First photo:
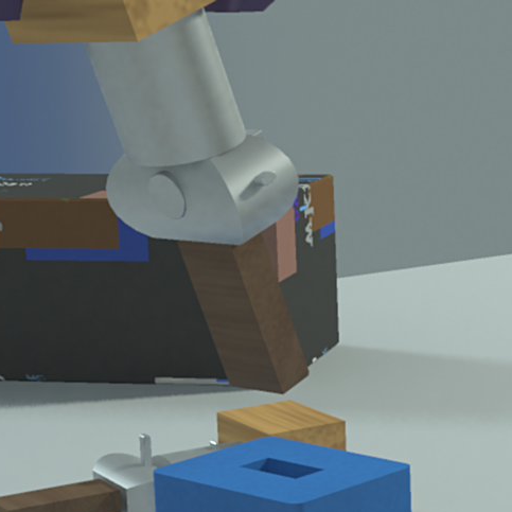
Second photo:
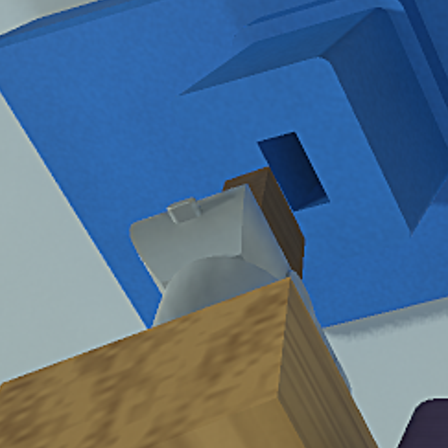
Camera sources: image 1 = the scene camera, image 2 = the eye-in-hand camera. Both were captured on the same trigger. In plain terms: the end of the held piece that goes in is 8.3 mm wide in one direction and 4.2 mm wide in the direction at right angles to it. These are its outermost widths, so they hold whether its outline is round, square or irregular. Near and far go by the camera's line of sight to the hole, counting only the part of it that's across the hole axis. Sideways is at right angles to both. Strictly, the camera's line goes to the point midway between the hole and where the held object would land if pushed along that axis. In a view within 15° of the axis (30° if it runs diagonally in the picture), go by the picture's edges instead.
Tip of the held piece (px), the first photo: [270, 381]
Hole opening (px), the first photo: [281, 468]
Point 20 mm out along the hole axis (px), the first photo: [273, 284]
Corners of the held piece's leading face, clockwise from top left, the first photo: [232, 386], [257, 368], [308, 375], [283, 394]
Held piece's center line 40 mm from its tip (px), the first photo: [143, 26]
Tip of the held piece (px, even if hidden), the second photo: [266, 208]
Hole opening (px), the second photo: [293, 172]
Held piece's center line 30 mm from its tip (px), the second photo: [239, 358]
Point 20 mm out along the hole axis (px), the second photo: [207, 264]
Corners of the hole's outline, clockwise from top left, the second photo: [256, 142], [294, 131], [330, 202], [293, 212]
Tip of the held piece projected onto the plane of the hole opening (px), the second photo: [304, 168]
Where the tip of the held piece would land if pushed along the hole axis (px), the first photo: [274, 470]

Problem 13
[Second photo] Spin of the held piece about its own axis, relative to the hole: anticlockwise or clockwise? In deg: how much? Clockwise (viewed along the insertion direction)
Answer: Clockwise, 2°

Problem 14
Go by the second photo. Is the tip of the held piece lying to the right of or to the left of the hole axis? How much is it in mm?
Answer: Right, 0.5 mm

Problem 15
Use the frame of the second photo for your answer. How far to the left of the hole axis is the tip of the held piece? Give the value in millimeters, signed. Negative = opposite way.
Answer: -0.5

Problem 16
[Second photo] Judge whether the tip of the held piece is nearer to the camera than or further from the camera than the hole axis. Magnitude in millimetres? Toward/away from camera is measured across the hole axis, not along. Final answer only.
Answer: Nearer, 1.2 mm

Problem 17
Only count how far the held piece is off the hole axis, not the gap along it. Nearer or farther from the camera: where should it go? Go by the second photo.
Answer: farther

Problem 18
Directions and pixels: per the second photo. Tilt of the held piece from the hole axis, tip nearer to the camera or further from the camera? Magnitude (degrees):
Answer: Further, 16°

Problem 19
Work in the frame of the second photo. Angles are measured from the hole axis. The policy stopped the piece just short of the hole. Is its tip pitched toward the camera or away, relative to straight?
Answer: Its tip is pitched away from the camera.

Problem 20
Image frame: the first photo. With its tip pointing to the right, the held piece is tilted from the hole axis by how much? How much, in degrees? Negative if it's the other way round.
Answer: +15

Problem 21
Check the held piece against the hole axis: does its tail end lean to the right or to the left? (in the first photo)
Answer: Left
